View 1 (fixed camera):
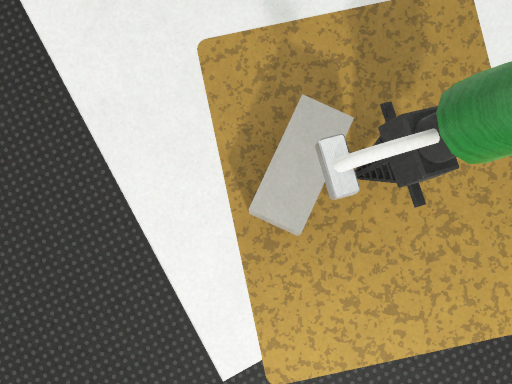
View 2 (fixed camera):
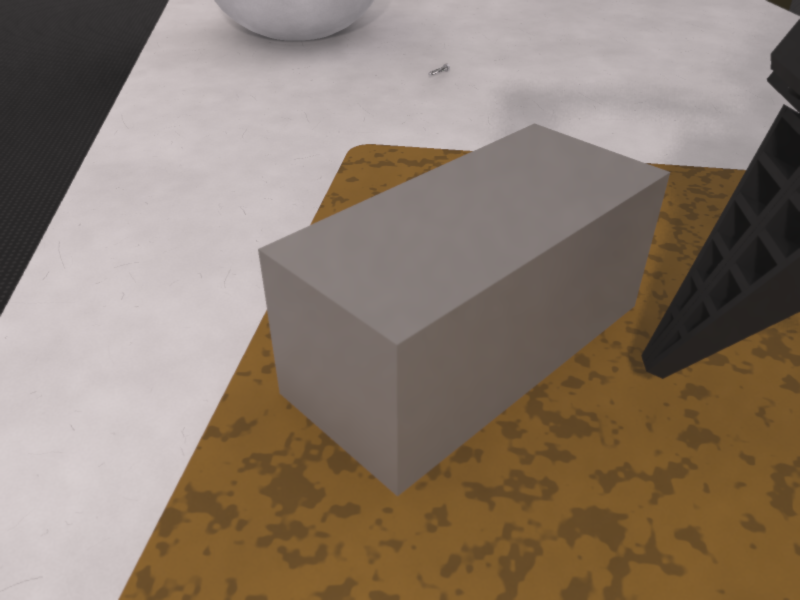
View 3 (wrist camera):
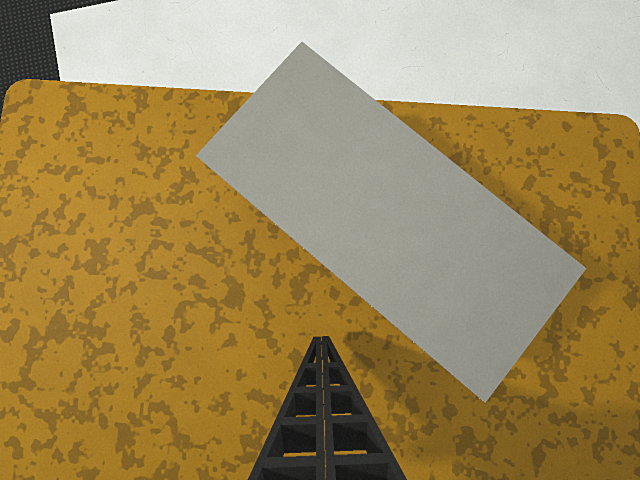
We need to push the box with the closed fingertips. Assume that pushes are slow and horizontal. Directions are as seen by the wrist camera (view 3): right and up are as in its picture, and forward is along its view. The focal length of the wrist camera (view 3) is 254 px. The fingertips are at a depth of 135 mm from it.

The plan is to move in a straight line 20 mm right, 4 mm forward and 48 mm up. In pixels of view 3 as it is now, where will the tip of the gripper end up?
[358, 250]

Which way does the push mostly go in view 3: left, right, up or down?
up

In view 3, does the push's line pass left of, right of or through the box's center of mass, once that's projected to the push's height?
Through it

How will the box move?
It slides along with almost no turn.
